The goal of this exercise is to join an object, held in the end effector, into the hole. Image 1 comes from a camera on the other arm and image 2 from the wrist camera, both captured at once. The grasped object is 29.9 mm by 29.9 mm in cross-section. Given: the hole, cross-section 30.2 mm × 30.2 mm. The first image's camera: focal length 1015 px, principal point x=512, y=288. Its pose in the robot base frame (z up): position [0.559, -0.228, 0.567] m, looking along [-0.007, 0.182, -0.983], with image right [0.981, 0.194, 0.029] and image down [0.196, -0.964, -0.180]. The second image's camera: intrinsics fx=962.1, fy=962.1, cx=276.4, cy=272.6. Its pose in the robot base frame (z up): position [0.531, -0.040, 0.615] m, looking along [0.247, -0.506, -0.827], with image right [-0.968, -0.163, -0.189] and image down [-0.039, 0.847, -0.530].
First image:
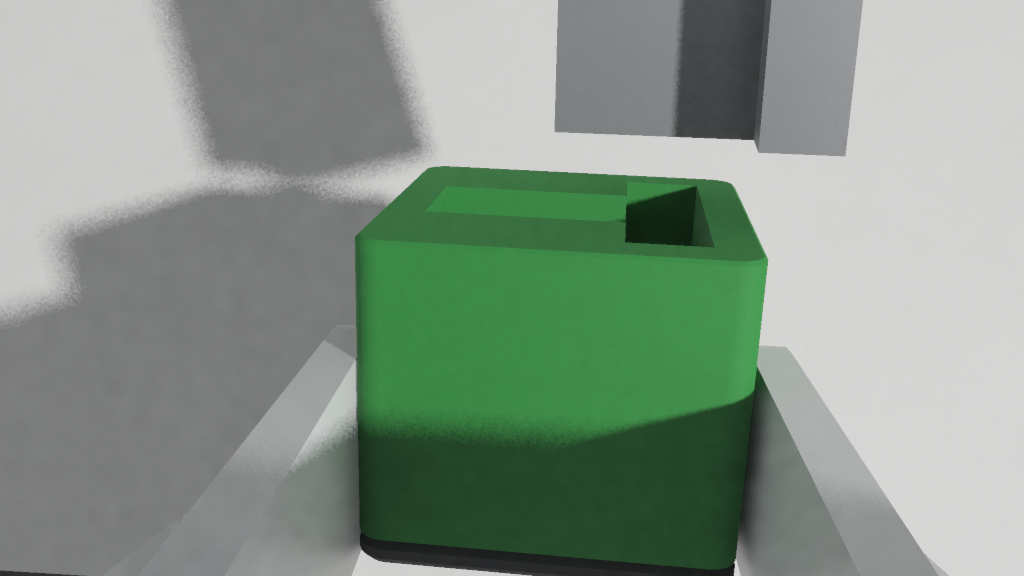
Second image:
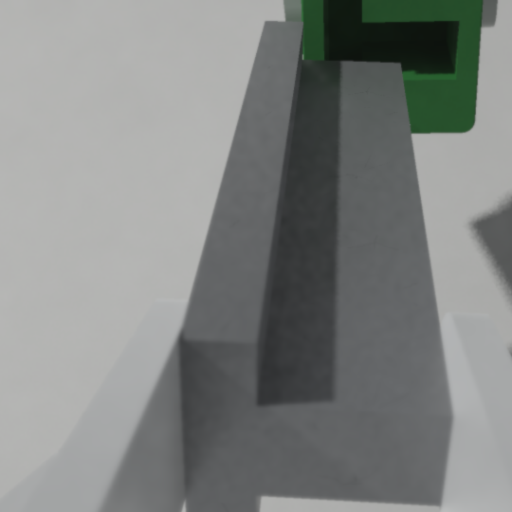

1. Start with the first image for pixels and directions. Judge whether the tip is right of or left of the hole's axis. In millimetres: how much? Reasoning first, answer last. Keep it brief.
Tip at x=691, y=129, hole at x=568, y=205
Gap along the axis ≈ 8.3 mm
Pushed straight in, it lands at x=685, y=200
Its miss has a component of 116.3 px right
Scale that way ≈ 8.77 px/mm
Offset = 116.3 / 8.77 = 13.3 mm
Answer: Right, 13.3 mm

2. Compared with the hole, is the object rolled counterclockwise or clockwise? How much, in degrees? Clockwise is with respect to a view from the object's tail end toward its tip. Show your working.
Across its tip, its midline runs from x=561, y=124 to x=827, y=134
Matched to the hole, that would run from x=561, y=125 to x=825, y=133
So it's rolled about 3° clockwise
Answer: Clockwise, 3°

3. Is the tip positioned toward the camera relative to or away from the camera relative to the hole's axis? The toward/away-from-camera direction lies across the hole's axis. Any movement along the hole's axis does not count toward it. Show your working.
The first image: tip at x=691, y=129, hole at x=568, y=205
The second image: tip at x=331, y=89, hole at x=390, y=51
Let g be the gap along the axis, d the offset away from the first image's camera, and s the offset to the right in the first image
s ≈ 13.3 mm
In the first image it looks 9.3 mm out along the axis: 0.98 g + 0.22 d - 0.01 s = 9.3
In the second image it looks 6.8 mm out along the axis: 0.29 g + 0.95 d - 0.1 s = 6.8
Solving: g = 8.3 mm, d = 6.0 mm
Answer: Away

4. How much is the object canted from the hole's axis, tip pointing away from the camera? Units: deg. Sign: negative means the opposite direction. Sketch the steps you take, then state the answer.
If it were straight, the object would be seen about 82° from end-on
It's seen about 82° from end-on
Its tail end leans 82 - 82 = 0°
Answer: 0

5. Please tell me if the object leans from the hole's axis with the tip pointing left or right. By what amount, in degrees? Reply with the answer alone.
Right, 1°
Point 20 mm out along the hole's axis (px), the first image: x=577, y=21
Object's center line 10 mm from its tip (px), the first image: x=697, y=39
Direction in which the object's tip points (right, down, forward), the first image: [-0.02, 0.96, 0.29]
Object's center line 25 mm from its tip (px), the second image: x=329, y=131
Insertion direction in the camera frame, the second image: [0.08, -0.50, 0.86]
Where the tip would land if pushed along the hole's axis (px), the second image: x=332, y=77
